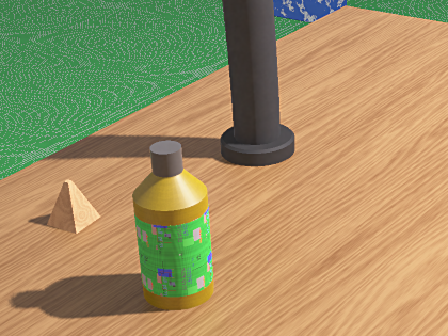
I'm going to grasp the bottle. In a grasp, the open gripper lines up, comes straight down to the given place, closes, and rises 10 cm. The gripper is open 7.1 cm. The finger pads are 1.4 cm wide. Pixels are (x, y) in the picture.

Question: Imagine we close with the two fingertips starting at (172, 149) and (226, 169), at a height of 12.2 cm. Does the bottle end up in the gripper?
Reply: No.
